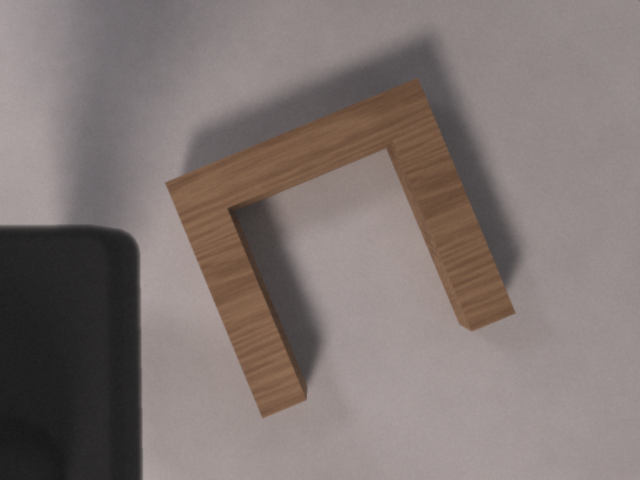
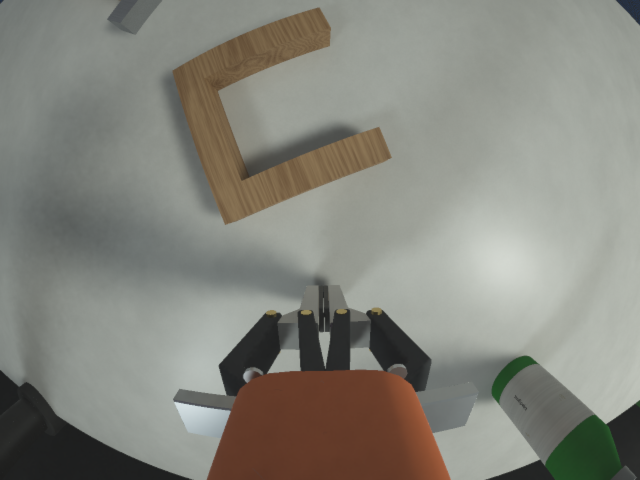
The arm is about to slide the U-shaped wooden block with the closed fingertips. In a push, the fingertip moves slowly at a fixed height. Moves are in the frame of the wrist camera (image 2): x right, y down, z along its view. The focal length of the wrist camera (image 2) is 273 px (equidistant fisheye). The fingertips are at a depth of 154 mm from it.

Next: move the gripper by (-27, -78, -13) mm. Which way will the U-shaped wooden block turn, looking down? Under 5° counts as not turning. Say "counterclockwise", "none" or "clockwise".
none

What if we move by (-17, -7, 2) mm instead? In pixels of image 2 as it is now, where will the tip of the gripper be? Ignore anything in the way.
(293, 283)
